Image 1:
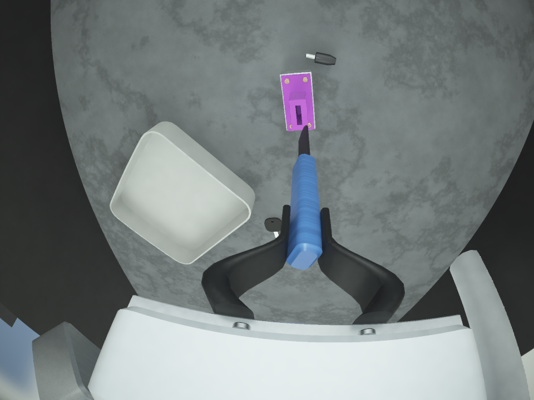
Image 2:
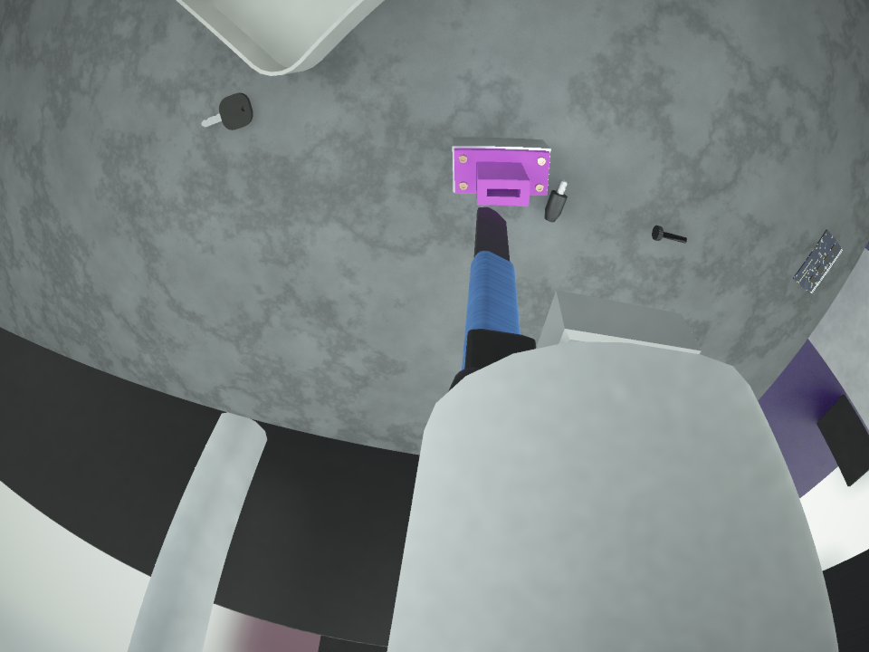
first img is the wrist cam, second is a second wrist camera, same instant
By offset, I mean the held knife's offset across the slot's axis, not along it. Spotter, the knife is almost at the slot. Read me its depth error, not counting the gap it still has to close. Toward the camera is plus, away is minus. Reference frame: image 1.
-7.0 mm
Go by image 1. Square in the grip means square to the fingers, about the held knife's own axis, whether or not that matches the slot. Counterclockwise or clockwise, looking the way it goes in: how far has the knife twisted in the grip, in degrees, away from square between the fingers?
clockwise, 19.0 degrees
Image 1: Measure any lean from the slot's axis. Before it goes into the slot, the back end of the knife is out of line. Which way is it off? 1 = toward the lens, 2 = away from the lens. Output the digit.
2
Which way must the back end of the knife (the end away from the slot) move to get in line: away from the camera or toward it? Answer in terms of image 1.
Toward it
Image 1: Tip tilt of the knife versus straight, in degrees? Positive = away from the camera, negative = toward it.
-2.3°
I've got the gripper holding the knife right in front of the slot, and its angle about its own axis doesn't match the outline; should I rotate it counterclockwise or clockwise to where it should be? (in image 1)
Rotate it 27.1° counterclockwise.
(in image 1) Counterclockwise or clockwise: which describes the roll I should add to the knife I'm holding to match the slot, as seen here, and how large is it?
Counterclockwise, 27.1°.
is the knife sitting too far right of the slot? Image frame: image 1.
yes
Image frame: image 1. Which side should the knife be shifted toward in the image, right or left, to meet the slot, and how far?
Left, 3.5 mm
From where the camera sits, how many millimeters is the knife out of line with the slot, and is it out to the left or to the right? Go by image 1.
3.5 mm, to the right
